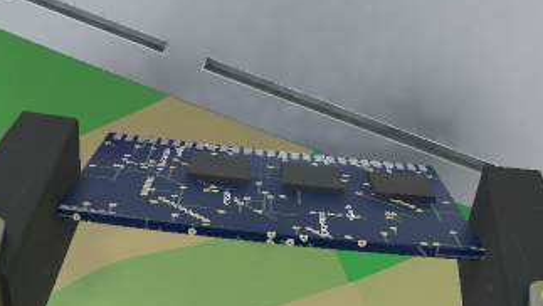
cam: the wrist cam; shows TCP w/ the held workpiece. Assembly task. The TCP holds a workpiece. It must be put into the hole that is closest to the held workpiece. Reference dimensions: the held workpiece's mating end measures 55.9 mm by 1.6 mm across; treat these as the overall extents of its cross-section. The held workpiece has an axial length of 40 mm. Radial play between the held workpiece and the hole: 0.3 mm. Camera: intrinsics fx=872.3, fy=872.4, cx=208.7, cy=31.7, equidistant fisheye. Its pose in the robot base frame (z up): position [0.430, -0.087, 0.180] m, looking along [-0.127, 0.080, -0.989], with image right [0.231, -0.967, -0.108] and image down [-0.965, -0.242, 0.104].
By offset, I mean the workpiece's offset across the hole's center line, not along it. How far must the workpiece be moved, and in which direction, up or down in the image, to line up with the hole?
5.2 mm up
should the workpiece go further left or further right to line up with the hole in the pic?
further right
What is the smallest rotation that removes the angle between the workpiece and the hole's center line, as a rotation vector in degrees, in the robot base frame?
[-3, 1, 0]
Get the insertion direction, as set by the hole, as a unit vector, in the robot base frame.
[0.00, 0.00, -1.00]
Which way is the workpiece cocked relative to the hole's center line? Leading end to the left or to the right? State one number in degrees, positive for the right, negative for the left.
-3
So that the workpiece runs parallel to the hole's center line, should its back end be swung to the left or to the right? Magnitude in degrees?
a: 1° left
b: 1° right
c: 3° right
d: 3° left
d
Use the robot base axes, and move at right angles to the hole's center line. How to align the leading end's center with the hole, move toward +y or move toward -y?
-y
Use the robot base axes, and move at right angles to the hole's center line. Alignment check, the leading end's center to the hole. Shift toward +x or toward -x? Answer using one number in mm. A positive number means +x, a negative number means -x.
8.5
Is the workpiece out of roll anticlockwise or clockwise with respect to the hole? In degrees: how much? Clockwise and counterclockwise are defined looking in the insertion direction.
Anticlockwise, 14°
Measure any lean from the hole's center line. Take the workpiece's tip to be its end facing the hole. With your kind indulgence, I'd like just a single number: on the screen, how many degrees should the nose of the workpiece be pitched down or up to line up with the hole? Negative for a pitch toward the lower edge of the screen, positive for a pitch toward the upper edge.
-2°
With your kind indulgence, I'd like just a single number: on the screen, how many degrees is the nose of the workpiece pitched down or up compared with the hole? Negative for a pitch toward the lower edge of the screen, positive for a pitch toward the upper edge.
+2°
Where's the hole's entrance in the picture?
[356, 120]
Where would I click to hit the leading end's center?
[270, 154]
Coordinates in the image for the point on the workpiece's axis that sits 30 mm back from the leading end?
[272, 213]
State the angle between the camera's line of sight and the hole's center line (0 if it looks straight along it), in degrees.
12°
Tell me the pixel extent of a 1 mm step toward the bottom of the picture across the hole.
5.6
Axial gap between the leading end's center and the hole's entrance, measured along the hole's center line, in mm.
Unclear from nearly end-on: probably 0 to 8 mm. A side view would settle it.
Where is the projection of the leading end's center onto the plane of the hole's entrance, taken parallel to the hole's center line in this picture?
[271, 147]
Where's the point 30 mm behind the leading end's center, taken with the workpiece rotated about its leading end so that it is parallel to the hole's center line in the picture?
[262, 207]
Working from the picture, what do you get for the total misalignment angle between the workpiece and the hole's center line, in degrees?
3°
